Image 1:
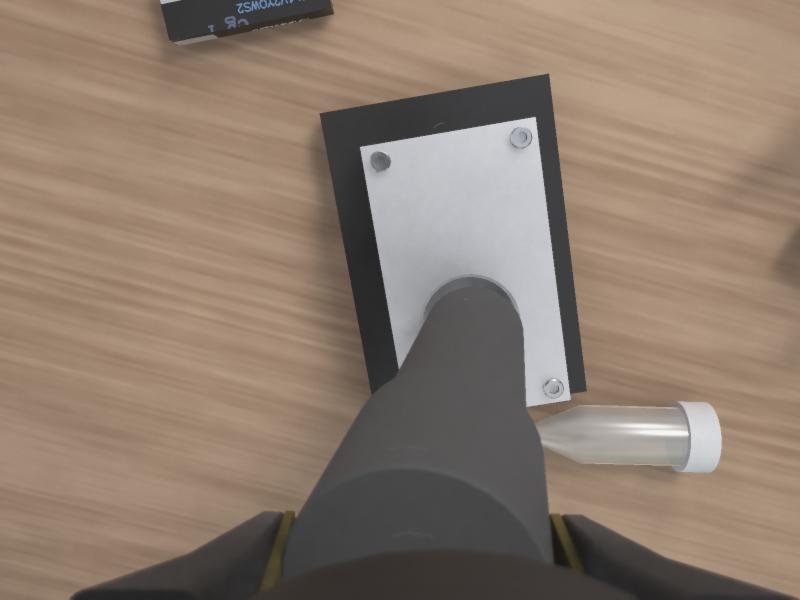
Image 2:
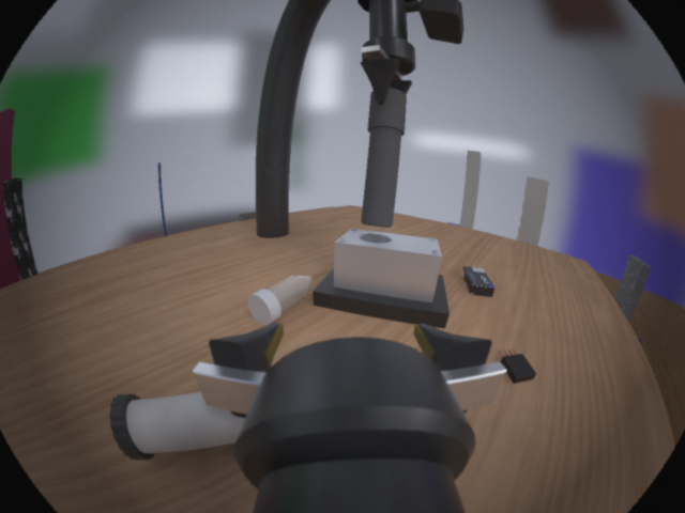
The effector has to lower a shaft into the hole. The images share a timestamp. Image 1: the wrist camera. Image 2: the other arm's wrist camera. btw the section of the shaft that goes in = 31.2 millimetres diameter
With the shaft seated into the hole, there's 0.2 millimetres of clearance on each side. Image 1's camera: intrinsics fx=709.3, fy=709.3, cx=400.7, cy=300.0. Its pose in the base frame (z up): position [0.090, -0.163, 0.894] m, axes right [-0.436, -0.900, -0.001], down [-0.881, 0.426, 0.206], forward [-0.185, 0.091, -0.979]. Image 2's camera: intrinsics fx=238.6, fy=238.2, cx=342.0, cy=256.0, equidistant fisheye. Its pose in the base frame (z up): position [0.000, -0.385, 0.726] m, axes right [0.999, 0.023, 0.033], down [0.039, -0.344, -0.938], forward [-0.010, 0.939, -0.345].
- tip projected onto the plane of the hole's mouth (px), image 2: (375, 238)
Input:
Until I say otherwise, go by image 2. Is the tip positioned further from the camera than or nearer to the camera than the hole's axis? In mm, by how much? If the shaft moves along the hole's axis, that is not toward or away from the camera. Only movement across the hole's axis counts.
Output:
0.0 mm
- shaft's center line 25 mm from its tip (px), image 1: (468, 356)
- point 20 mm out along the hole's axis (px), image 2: (376, 218)
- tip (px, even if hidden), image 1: (473, 333)
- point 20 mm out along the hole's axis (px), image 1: (476, 339)
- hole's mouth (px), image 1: (470, 324)
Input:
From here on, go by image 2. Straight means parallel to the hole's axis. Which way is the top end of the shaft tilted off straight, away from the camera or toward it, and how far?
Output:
Away from the camera, 9 degrees
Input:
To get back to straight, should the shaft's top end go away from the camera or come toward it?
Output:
Toward
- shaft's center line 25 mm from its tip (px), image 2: (379, 199)
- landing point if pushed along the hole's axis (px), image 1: (470, 324)
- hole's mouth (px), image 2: (375, 238)
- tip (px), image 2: (376, 225)
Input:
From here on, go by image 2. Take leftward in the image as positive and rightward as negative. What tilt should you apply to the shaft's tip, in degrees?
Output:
-3°
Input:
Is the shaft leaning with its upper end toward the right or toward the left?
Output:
Its upper end is leaning toward the right.
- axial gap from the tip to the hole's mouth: 12.7 mm
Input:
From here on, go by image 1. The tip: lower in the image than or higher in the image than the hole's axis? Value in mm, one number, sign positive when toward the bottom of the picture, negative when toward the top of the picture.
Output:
0.0
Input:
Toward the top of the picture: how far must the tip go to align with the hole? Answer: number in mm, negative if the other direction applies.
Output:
0.0
